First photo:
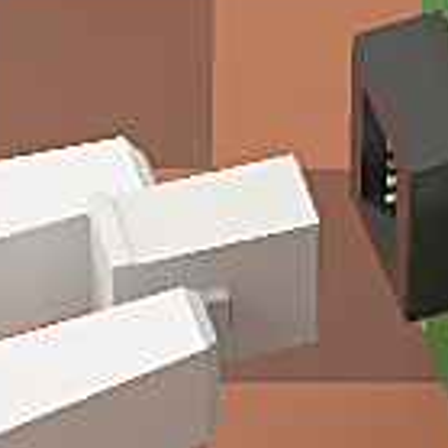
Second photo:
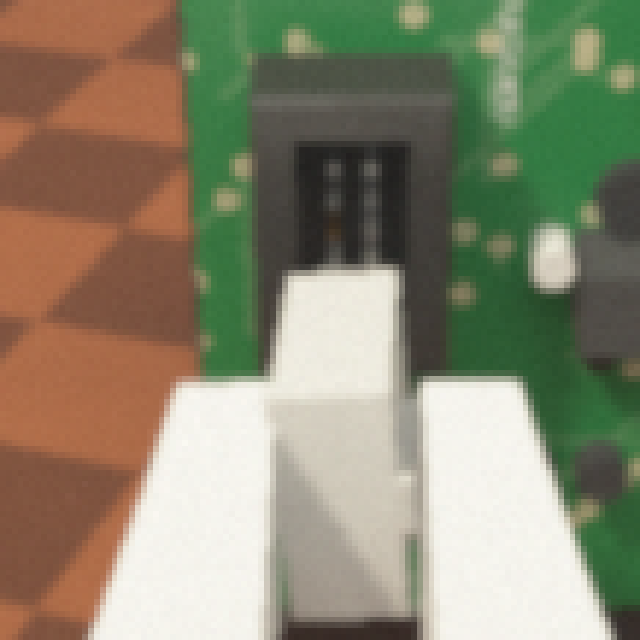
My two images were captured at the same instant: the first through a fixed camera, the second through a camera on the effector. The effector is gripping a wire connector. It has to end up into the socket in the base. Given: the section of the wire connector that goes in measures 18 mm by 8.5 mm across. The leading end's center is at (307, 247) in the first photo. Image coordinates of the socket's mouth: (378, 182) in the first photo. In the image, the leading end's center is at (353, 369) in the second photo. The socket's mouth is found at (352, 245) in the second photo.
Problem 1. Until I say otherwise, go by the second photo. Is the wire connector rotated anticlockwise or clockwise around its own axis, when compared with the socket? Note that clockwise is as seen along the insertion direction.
Anticlockwise
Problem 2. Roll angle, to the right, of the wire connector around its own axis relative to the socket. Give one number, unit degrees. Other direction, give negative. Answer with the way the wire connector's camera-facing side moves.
-5
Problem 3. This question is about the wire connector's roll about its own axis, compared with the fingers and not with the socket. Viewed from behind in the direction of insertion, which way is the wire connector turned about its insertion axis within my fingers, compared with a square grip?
Anticlockwise
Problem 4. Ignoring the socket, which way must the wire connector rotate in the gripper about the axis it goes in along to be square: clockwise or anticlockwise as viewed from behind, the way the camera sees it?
clockwise
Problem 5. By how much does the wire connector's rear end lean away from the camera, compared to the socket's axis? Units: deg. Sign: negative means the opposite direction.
-2
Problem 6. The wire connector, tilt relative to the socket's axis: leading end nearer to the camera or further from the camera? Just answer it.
Further
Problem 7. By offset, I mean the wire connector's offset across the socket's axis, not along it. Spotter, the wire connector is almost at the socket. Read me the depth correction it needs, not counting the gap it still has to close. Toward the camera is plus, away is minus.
+8 mm
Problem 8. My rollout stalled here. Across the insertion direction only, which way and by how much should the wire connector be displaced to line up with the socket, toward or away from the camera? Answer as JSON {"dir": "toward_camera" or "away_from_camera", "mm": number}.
{"dir": "toward_camera", "mm": 8}
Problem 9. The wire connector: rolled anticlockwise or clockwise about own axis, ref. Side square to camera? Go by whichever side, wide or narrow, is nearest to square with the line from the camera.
Anticlockwise
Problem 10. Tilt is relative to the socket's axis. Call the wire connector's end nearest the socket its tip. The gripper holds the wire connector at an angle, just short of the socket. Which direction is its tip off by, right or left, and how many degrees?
Right, 3 degrees
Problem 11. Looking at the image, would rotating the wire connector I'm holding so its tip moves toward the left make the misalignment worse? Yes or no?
No
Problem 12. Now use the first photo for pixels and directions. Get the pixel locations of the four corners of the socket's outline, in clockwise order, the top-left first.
(363, 86), (397, 164), (393, 275), (360, 199)
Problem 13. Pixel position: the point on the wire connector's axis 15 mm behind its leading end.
(155, 283)
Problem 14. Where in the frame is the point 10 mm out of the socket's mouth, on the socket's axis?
(278, 212)
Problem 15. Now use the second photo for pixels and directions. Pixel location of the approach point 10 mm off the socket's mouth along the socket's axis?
(353, 307)
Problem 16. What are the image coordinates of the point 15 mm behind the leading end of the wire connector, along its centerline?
(343, 472)
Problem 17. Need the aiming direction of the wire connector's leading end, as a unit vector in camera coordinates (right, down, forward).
[0.06, -0.55, 0.83]
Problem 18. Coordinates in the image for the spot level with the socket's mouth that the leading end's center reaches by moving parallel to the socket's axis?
(353, 325)
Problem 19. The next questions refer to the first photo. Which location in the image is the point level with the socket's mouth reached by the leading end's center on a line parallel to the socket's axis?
(377, 226)
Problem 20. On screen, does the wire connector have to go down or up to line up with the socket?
Up
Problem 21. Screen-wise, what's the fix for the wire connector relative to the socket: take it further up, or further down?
Take it further up on the screen.
